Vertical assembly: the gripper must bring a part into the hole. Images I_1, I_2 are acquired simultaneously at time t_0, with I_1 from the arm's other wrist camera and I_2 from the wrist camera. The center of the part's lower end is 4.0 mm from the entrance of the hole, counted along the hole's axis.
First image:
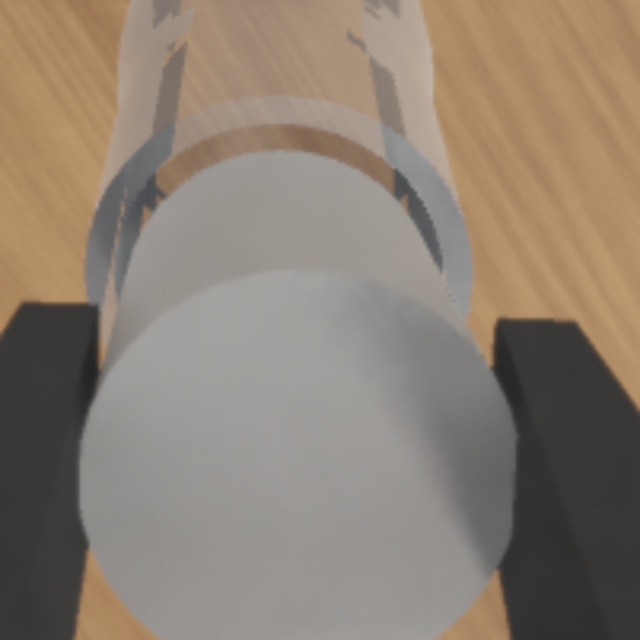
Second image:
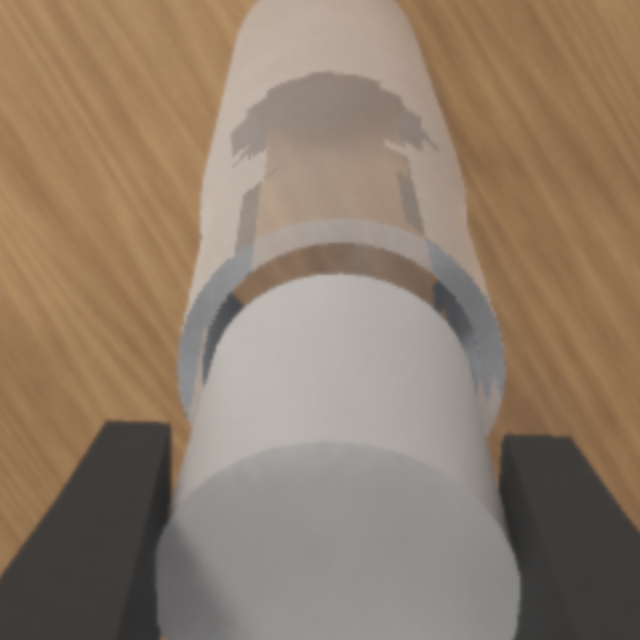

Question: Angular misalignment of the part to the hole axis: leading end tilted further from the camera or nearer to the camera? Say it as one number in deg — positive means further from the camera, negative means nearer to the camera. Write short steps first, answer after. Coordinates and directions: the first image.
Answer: Leading end at (279, 300)
20 mm back along its center line: (292, 412)
If it were straight, that would be at (282, 436)
The difference has a component of 23.4 px nearer to the camera
At about 11.94 px/mm, that's 23.4 / 11.94 = 2.0 mm
Its back end leans asin(2.0 / 20) = 6° that way, so its leading end points further from the camera
Final answer: 6

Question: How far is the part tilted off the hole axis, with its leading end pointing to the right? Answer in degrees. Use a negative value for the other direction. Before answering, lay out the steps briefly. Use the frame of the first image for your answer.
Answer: Leading end at (279, 300)
20 mm back along its center line: (292, 412)
If it were straight, that would be at (282, 436)
The difference has a component of 10.4 px to the right
At about 13.51 px/mm, that's 10.4 / 13.51 = 0.8 mm
Its back end leans asin(0.8 / 20) = 2° that way, so its leading end points to the left
Final answer: -2
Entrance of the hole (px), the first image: (277, 276)
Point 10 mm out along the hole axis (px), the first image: (278, 336)
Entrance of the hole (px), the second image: (340, 372)
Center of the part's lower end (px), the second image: (340, 390)
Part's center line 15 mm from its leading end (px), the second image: (337, 483)
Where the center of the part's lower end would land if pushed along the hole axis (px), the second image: (339, 371)
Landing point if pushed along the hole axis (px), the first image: (279, 277)

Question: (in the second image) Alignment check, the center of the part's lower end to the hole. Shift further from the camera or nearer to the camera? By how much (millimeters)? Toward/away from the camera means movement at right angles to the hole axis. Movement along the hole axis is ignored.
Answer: 0.1 mm further
